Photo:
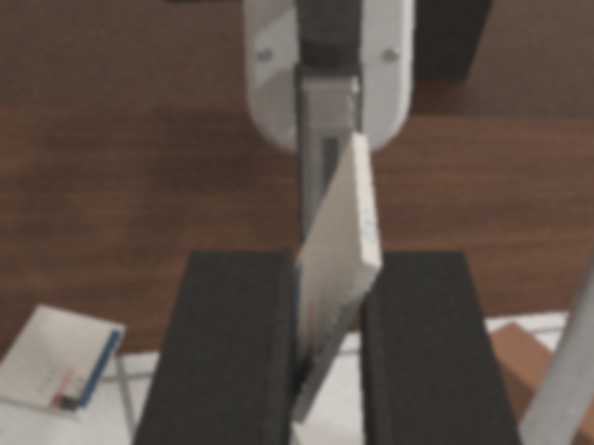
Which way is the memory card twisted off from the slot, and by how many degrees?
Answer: Clockwise, 21°
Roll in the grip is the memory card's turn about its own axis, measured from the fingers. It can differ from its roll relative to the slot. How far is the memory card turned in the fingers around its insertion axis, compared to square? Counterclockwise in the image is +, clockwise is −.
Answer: -21°
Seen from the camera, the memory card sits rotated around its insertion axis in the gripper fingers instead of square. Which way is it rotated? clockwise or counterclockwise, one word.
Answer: clockwise
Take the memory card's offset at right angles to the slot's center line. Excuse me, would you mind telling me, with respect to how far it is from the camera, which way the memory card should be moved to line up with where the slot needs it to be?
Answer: Farther from the camera
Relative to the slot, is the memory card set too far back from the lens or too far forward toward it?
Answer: Too far forward toward the lens, 5.9 mm.
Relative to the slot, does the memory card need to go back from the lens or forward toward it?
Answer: Back from the lens, 5.9 mm.
